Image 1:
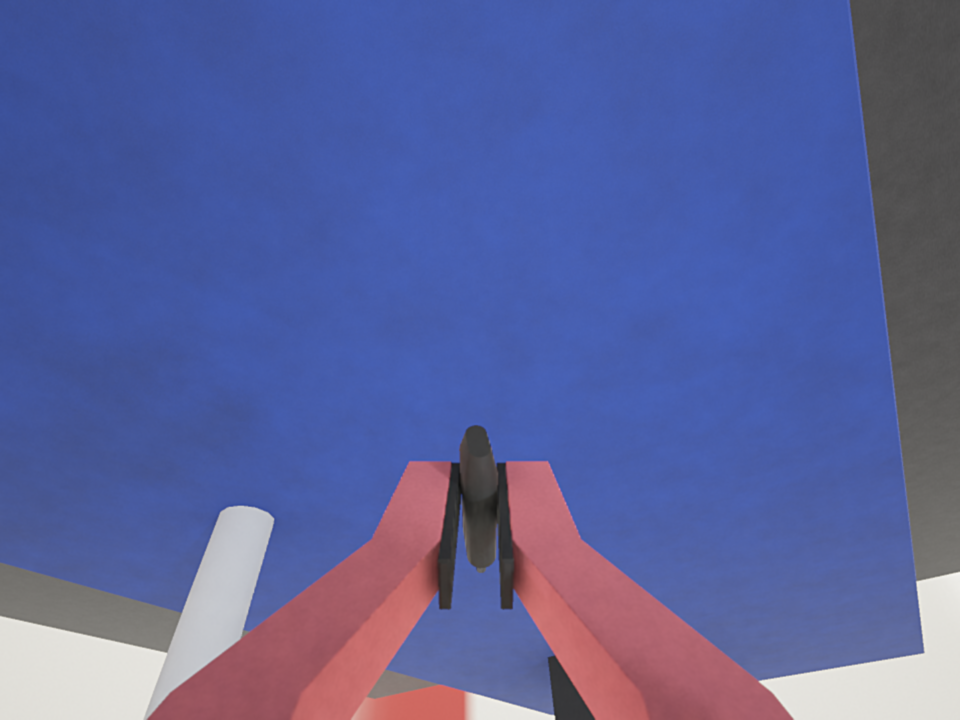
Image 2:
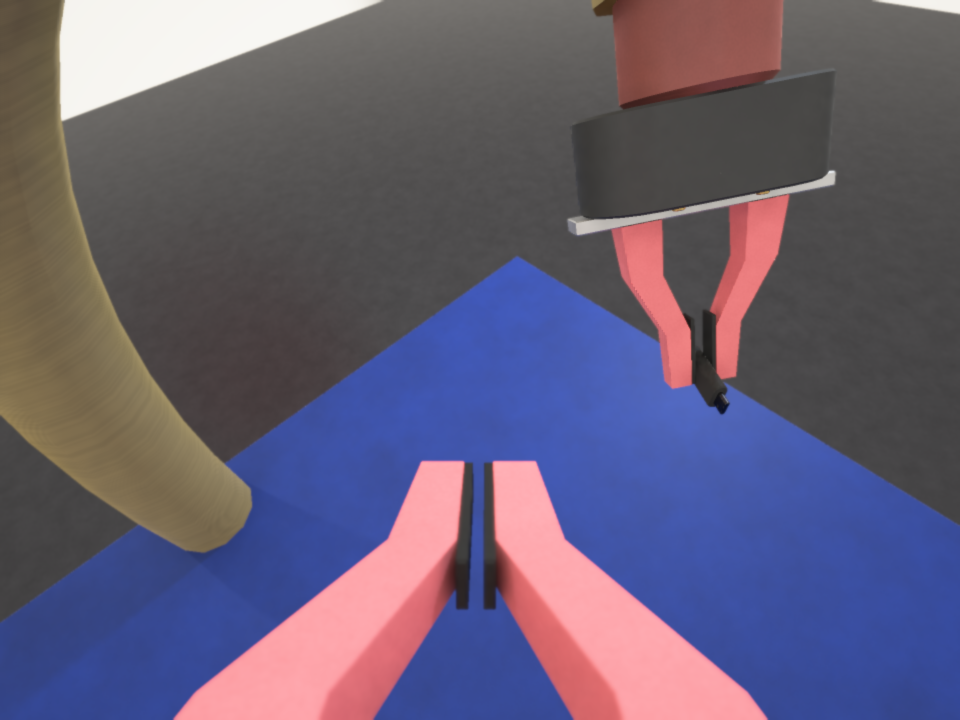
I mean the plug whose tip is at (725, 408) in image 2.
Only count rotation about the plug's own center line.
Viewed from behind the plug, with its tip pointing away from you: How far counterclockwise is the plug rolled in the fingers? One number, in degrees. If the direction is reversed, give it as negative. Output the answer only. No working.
9.8
